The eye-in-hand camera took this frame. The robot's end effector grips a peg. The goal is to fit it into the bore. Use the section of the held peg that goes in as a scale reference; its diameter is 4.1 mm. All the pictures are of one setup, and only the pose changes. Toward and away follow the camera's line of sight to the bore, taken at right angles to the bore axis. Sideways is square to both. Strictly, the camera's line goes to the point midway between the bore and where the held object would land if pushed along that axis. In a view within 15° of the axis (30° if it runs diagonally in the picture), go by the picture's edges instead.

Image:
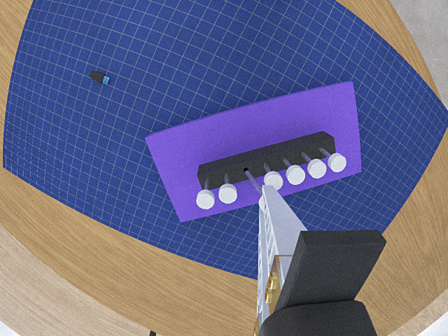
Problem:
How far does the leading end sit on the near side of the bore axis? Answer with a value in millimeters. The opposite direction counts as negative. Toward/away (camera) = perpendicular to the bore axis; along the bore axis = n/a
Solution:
1.6
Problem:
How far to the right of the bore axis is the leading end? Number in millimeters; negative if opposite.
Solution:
0.6
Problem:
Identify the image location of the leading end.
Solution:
[247, 172]
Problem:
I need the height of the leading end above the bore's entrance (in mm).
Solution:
10.3

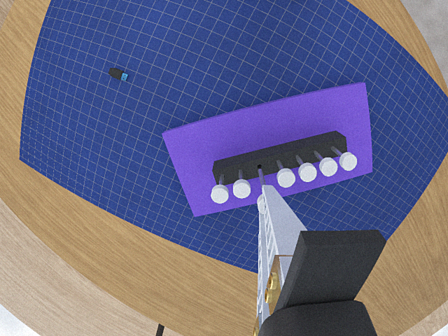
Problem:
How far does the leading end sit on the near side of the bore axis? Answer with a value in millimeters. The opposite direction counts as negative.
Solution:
2.8
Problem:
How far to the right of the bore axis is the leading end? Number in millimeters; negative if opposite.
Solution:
-0.5
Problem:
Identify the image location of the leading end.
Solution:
[260, 170]
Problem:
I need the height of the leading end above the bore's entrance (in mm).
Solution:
15.5

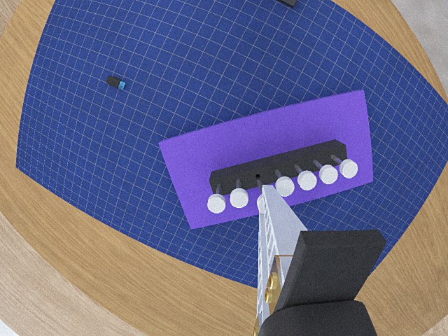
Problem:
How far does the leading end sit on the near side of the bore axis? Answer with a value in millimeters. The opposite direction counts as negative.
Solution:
-2.5
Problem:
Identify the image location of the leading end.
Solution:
[259, 181]
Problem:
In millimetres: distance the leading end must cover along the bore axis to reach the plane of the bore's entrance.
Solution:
Unclear from this far: probably 0 to 17 mm. A closer look would help.

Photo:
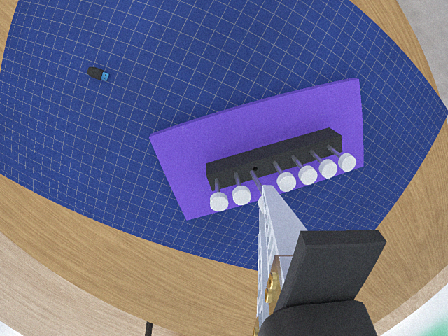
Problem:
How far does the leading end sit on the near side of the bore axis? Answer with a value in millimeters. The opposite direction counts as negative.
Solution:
2.6
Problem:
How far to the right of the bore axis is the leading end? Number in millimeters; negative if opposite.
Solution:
-4.4
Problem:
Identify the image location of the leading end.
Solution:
[251, 172]
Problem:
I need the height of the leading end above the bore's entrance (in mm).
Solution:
8.0

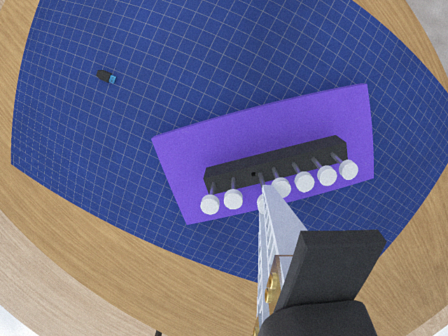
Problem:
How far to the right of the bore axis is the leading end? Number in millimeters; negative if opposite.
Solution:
5.7
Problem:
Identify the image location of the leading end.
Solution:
[260, 174]
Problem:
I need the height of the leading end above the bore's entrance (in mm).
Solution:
0.3
